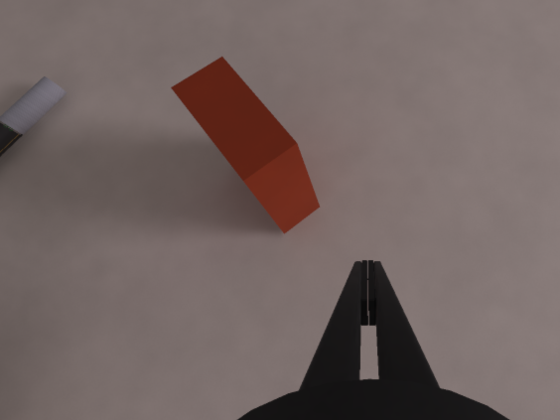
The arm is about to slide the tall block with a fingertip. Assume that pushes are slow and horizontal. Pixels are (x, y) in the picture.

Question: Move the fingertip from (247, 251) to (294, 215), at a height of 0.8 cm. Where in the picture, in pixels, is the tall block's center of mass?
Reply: (257, 156)

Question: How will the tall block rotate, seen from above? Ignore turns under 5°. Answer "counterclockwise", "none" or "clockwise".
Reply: counterclockwise
